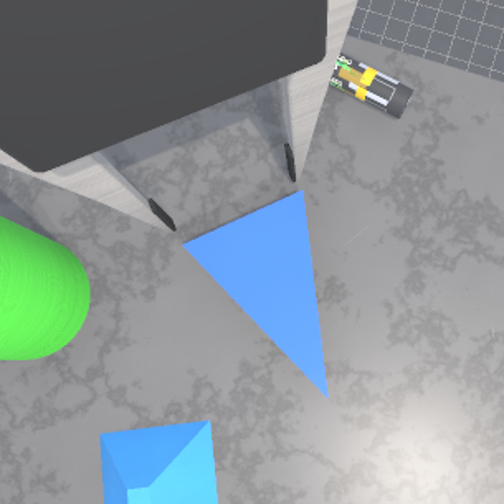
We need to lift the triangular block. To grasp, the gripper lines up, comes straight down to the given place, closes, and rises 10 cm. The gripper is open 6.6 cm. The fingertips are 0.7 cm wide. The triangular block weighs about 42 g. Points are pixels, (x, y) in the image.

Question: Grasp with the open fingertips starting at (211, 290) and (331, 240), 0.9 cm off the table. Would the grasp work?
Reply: Yes.
